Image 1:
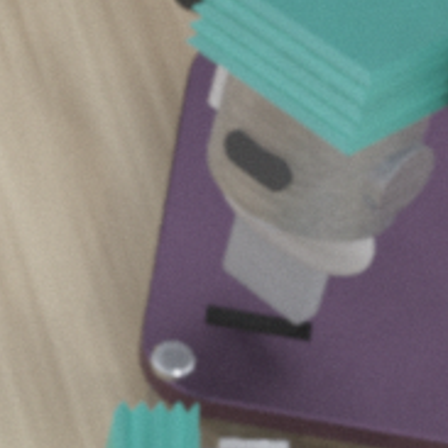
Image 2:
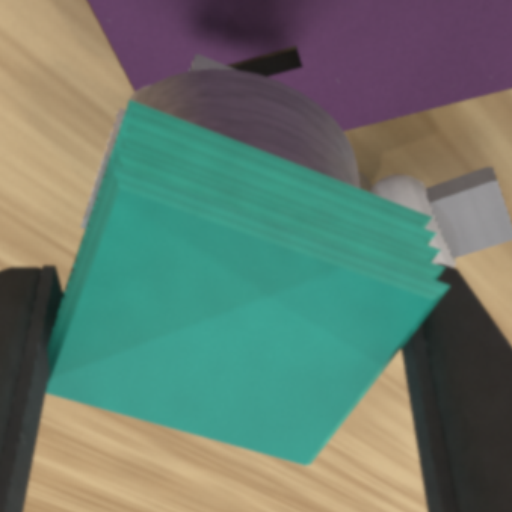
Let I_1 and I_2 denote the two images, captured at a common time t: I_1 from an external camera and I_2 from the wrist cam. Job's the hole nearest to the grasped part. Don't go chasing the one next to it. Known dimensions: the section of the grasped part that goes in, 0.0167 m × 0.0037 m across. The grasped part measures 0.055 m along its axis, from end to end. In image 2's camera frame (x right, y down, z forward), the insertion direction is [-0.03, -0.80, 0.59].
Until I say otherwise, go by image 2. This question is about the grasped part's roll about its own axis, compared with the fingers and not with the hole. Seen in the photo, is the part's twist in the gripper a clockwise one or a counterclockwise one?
It's a clockwise twist.
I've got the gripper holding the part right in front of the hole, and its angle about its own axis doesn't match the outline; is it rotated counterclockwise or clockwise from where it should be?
It's rotated 40° clockwise from where it should be.
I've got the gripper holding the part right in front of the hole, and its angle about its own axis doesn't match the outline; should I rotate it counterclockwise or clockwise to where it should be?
Rotate it 40° counterclockwise.
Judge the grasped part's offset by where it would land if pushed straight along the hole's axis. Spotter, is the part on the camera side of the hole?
Yes
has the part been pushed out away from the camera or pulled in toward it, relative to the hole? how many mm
pulled in toward the camera, 1.7 mm
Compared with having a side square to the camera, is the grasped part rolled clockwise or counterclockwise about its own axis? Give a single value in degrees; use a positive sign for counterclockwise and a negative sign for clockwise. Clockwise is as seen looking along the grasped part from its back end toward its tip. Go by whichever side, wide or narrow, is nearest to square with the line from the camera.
-19
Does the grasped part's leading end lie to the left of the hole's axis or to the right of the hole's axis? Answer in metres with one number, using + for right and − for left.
-0.0003
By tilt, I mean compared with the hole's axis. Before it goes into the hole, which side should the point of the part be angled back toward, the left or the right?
It should be angled back toward the left.
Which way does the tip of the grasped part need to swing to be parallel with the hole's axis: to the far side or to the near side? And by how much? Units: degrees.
near side, 11°
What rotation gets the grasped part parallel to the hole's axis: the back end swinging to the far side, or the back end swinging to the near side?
far side
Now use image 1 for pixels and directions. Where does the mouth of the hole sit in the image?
[258, 323]
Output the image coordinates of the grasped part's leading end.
[267, 292]
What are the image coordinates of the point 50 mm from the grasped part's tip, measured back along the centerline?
[348, 19]
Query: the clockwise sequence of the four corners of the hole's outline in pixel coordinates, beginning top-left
[207, 304], [313, 322], [310, 342], [203, 323]
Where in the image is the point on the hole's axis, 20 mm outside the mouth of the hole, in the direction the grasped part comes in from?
[284, 241]
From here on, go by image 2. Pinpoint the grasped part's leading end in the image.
[244, 85]
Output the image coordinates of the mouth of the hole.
[246, 71]
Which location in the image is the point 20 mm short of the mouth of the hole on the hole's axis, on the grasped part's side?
[249, 160]
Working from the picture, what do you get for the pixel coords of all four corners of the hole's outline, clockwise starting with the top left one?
[189, 75], [296, 45], [303, 67], [198, 95]
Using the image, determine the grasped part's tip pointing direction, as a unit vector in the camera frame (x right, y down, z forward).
[0.01, -0.68, 0.73]
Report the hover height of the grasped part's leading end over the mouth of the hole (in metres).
0.0058 m
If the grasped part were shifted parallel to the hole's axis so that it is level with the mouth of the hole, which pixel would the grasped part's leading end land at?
[243, 61]
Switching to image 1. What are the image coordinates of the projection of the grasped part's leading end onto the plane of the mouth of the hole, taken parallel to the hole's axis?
[260, 314]
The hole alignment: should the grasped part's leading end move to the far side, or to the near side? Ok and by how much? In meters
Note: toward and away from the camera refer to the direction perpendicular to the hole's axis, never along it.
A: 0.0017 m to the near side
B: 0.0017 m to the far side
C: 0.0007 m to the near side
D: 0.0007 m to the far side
A
